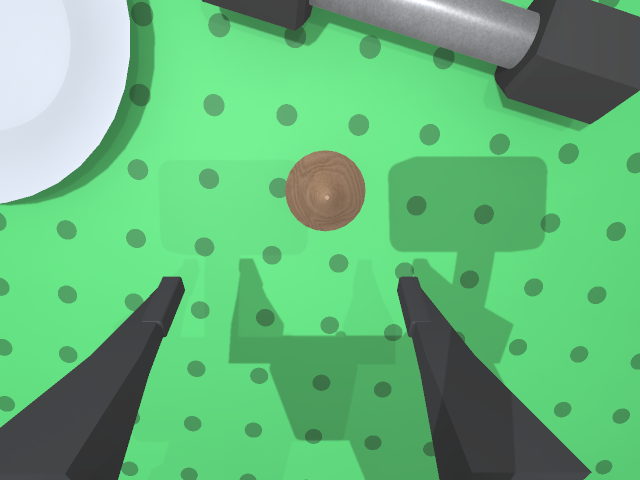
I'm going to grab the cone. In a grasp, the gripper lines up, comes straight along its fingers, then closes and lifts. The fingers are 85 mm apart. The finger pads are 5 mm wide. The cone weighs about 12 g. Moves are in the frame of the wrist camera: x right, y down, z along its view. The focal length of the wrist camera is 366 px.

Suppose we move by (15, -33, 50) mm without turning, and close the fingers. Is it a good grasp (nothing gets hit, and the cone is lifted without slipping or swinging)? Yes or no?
No

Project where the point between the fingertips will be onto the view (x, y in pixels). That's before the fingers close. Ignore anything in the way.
(326, 210)

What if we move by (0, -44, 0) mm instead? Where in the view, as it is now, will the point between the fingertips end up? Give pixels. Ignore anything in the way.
(291, 171)

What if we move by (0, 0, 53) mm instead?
(298, 272)

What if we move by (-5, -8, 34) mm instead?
(286, 258)
